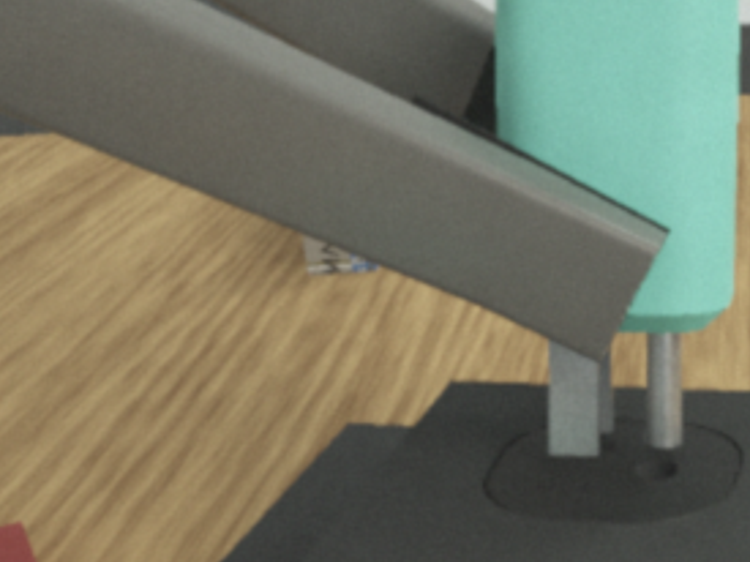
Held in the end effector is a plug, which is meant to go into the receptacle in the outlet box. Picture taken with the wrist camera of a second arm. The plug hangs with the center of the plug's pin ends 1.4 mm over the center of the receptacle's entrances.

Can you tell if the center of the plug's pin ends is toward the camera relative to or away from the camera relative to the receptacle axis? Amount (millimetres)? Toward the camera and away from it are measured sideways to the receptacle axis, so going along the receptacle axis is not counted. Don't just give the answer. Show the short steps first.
Leading end at (619, 445), receptacle at (613, 467)
Gap along the axis ≈ 1.4 mm
Pushed straight in, it lands at (620, 454)
Its miss has a component of 12.5 px away from the camera
Scale that way ≈ 3.26 px/mm
Offset = 12.5 / 3.26 = 3.8 mm
Final answer: away, 3.8 mm
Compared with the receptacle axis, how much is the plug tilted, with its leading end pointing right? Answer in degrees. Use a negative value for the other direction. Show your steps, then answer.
Leading end at (619, 445)
50 mm back along its center line: (619, 58)
If it were straight, that would be at (598, 66)
The difference has a component of 22.3 px right
At about 8.19 px/mm, that's 22.3 / 8.19 = 2.7 mm
Its top leans asin(2.7 / 50) = 3° that way, so its leading end points left
Final answer: -3
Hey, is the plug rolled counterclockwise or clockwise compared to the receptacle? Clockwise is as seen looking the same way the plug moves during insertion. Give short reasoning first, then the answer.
Across its leading end, its midline runs from (559, 443) to (680, 447)
Matched to the receptacle, that would run from (561, 442) to (680, 448)
So it's rolled about 6° counterclockwise
Final answer: counterclockwise
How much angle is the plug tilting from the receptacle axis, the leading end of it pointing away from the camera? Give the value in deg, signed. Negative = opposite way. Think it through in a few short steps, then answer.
If it were straight, the plug would be seen about 65° from end-on
It's seen about 76° from end-on
Its top leans 76 - 65 = 11° away from the camera, so its leading end points toward the camera
Final answer: -11
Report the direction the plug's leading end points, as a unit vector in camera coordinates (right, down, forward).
[0.02, 0.97, 0.26]
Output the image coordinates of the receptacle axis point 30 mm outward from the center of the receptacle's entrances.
(600, 249)
